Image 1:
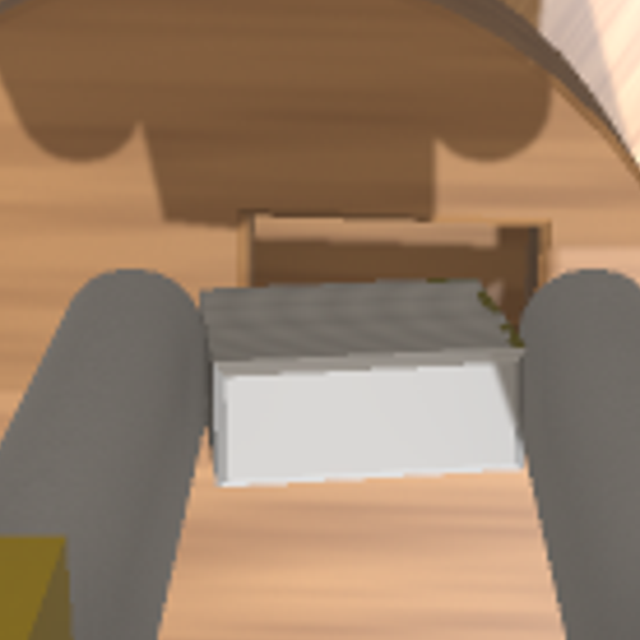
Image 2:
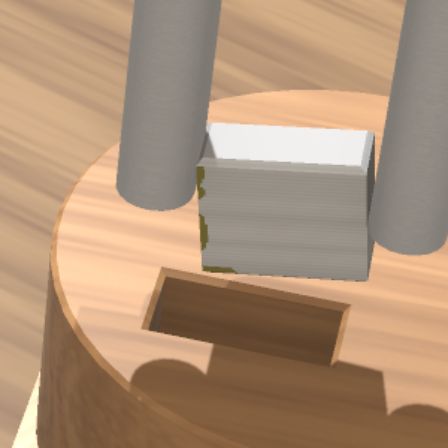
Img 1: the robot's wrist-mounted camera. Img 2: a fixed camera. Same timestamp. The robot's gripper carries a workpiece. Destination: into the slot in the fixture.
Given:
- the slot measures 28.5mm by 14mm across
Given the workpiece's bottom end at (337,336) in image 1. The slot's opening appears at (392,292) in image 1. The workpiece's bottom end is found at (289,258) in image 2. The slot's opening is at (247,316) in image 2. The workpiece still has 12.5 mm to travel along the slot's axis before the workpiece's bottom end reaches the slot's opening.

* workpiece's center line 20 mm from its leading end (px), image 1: (370,414)
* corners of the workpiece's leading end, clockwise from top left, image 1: (208,295), (463,284), (462,374), (211,387)
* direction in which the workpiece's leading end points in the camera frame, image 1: [-0.14, -0.33, 0.93]
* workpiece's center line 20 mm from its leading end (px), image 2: (285,152)
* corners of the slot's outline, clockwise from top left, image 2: (166,271), (344,306), (330,363), (148,326)
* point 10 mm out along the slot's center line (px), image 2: (254,266)
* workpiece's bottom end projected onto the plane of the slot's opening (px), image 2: (279,322)
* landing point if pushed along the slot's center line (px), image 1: (339,292)
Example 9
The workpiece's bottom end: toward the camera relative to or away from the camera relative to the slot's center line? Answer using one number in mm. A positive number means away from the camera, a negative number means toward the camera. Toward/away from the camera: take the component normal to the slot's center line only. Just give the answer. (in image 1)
0
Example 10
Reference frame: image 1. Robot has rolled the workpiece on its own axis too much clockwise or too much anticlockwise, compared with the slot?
anticlockwise
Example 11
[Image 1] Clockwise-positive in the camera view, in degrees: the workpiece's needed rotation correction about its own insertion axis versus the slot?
2°
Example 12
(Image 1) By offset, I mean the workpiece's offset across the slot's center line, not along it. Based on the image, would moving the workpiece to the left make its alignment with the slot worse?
Yes
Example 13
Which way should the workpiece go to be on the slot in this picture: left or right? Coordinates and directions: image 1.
right
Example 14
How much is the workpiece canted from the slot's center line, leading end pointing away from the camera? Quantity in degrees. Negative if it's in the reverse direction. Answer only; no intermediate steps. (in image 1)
1
